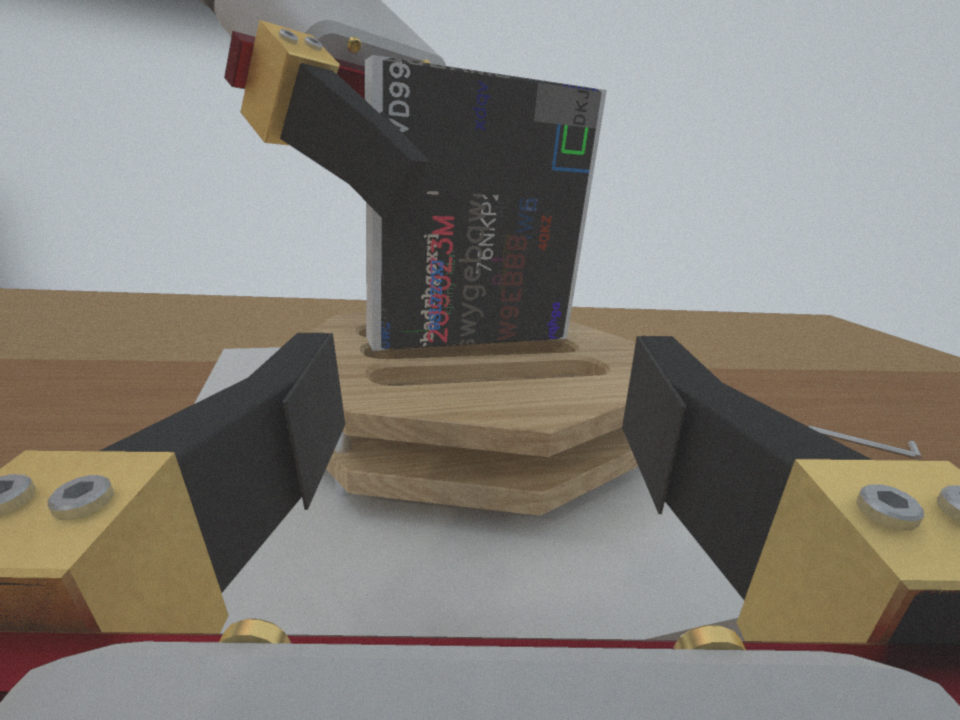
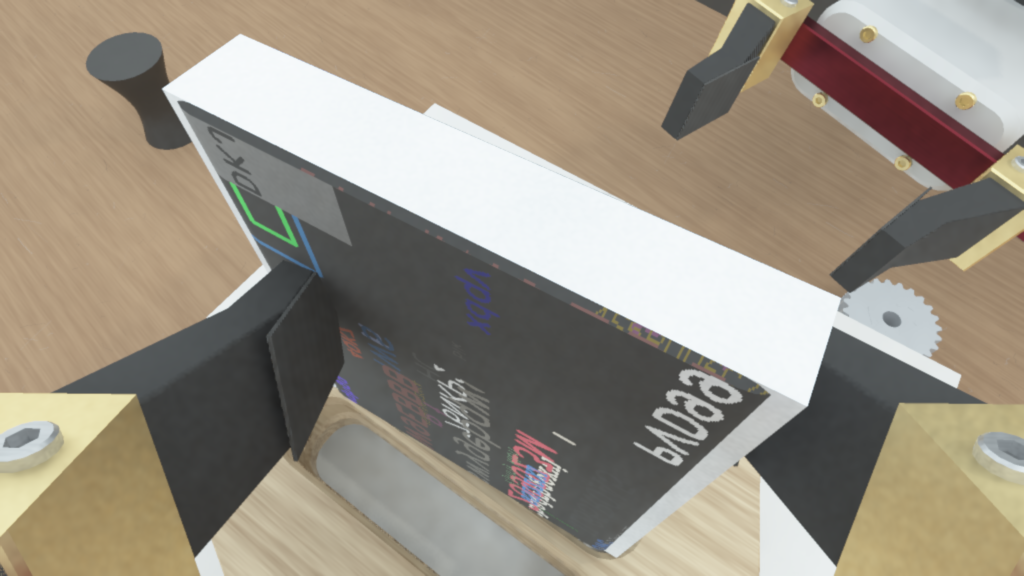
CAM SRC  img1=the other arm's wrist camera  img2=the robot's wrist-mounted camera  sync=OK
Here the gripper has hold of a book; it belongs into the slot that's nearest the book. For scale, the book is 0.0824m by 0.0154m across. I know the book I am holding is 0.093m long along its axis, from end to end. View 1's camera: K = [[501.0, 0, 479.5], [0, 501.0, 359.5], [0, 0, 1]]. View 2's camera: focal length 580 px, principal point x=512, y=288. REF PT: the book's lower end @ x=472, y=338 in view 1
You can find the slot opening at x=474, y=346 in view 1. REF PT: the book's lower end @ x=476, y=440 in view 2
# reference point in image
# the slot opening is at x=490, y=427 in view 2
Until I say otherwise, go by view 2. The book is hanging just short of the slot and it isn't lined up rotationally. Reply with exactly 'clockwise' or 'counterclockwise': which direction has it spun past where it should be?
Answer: counterclockwise

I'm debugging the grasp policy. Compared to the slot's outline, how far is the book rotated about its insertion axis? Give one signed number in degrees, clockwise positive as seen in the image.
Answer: -5°
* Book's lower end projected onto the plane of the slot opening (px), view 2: x=477, y=443
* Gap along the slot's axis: 2 mm

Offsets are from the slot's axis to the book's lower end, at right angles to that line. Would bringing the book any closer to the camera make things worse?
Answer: Yes

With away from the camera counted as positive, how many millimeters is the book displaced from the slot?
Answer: -3 mm
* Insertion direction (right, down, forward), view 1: [-0.06, 0.94, 0.33]

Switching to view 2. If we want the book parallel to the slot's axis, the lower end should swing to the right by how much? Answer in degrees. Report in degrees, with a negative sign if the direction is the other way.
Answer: 3

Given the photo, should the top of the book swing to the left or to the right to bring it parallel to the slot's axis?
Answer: Left

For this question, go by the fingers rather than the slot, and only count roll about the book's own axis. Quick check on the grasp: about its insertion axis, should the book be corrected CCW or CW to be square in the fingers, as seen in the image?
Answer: CCW

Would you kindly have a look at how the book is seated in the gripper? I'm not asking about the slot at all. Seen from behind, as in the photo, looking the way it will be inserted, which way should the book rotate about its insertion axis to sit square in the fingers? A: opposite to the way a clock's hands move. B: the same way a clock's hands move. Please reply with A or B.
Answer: A

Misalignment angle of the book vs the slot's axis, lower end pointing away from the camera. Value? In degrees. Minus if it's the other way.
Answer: -3

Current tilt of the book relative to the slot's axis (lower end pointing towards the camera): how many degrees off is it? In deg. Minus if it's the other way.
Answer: 3
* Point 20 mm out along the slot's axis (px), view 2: x=486, y=402

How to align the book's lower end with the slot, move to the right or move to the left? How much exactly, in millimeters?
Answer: Right, 4 mm

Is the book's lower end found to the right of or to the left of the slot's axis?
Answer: Left
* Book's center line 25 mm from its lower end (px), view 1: x=477, y=277
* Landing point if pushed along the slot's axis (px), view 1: x=472, y=342
